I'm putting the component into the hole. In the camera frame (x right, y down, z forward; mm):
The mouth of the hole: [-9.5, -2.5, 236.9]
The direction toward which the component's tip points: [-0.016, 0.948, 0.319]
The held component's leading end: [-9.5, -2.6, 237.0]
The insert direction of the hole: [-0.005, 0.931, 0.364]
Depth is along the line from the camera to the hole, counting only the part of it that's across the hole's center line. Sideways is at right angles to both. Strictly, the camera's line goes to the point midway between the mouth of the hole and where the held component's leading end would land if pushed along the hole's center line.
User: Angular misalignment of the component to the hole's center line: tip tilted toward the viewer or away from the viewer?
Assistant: Toward
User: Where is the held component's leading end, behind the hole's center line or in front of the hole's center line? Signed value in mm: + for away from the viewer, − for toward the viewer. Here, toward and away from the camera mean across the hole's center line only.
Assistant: 0.1
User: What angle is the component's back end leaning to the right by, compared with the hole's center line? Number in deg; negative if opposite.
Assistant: 1
